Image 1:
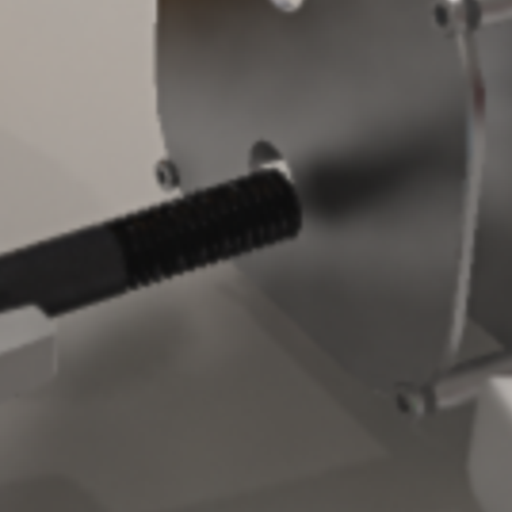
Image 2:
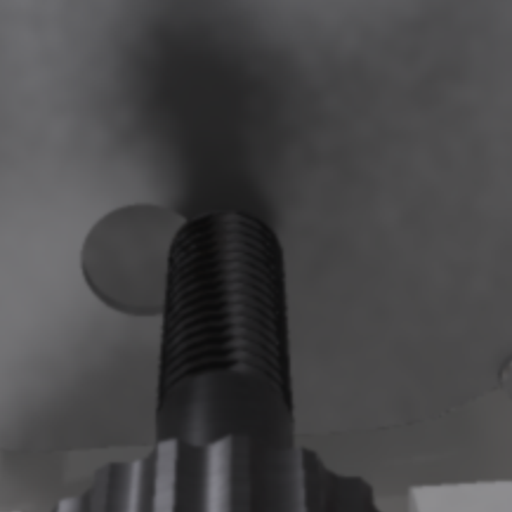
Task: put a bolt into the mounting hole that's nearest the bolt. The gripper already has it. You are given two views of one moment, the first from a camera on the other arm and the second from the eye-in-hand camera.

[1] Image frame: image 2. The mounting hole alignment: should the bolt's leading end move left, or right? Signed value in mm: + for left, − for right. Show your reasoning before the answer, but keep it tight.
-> Leading end at (225, 257), mounting hole at (143, 261)
Gap along the axis ≈ 2.4 mm
Pushed straight in, it lands at (224, 245)
Its miss has a component of 81.2 px right
Scale that way ≈ 11.67 px/mm
Offset = 81.2 / 11.67 = 7.0 mm
=> +7.0
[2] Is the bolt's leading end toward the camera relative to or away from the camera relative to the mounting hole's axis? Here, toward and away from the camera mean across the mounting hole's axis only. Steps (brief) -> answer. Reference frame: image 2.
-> Image 2: leading end at (225, 257), mounting hole at (143, 261)
Image 1: leading end at (283, 202), mounting hole at (270, 179)
Let g be the gap along the axis, d the offset away from image 2's camera, and s the offset to the right in image 2
s ≈ 7.0 mm
In image 2 it looks -0.7 mm out along the axis: 0.43 g + 0.9 d - 0.05 s = -0.7
In image 1 it looks -0.8 mm out along the axis: 0.88 g + 0.3 d - 0.36 s = -0.8
Solving: g = 2.5 mm, d = -1.6 mm
=> toward
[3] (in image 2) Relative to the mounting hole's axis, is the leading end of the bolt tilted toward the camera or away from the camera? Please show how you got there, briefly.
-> Leading end at (225, 257)
30 mm back along its center line: (224, 472)
If it were straight, that would be at (238, 448)
The difference has a component of 24.3 px away from the camera
At about 12.37 px/mm, that's 24.3 / 12.37 = 2.0 mm
Its rear end leans asin(2.0 / 30) = 4° that way, so its leading end points toward the camera
=> toward
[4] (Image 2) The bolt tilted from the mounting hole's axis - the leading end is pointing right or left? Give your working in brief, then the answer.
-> Leading end at (225, 257)
30 mm back along its center line: (224, 472)
If it were straight, that would be at (238, 448)
The difference has a component of 14.0 px left
At about 14.73 px/mm, that's 14.0 / 14.73 = 1.0 mm
Its rear end leans asin(1.0 / 30) = 2° that way, so its leading end points right
=> right
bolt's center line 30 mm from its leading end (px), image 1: (73, 270)
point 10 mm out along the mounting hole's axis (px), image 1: (204, 198)
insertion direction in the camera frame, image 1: [0.92, -0.26, 0.29]
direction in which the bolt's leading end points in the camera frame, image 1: [0.93, -0.29, 0.22]
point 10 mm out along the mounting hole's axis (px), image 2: (141, 315)
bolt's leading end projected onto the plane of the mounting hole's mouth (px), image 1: (300, 197)
